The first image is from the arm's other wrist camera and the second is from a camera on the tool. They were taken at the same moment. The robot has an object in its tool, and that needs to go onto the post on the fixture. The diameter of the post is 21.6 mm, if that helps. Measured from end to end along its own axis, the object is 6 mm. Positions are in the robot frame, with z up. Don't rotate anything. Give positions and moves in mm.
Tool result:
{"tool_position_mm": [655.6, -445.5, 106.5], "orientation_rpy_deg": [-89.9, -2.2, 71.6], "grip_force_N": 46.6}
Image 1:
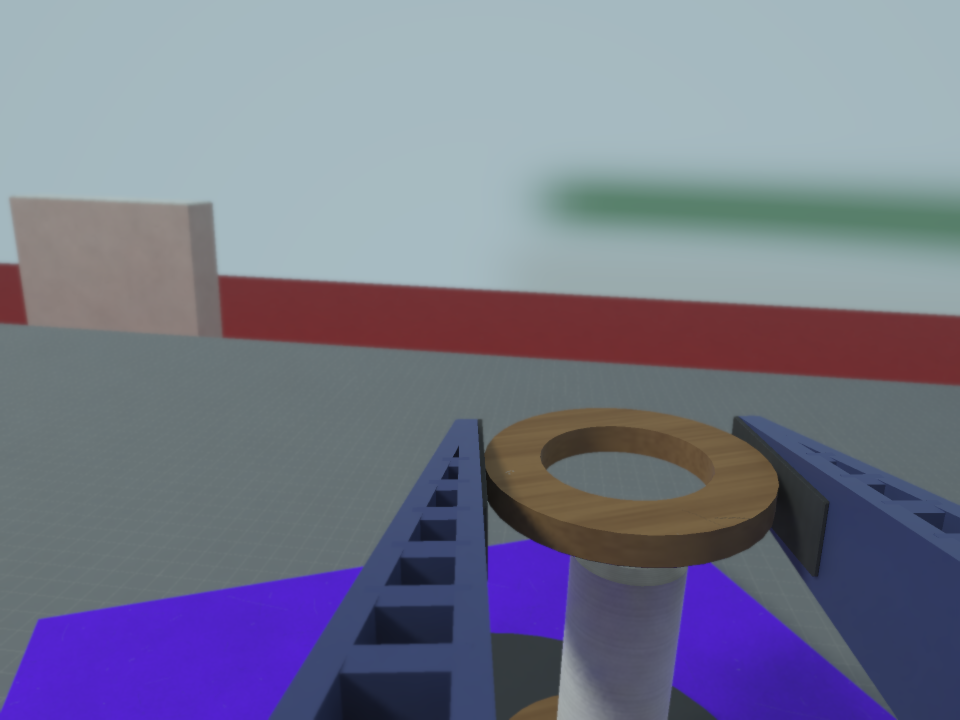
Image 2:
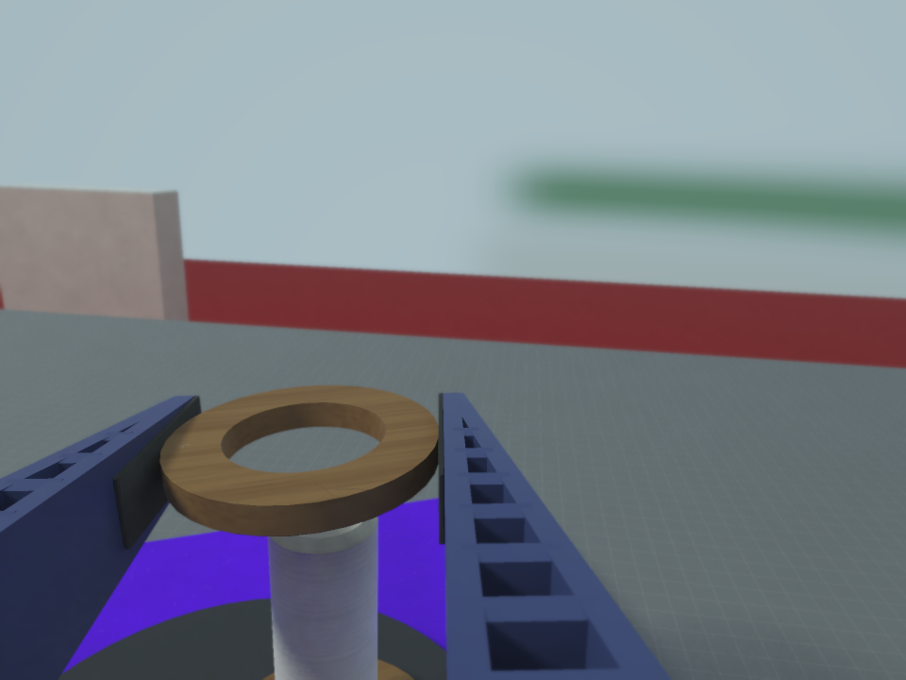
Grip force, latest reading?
46.6 N
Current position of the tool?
[655.6, -445.5, 106.5]
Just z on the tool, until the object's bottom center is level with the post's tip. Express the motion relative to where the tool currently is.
[0.0, 0.0, -11.9]
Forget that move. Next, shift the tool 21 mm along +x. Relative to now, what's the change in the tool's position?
[21.0, 0.0, 0.0]
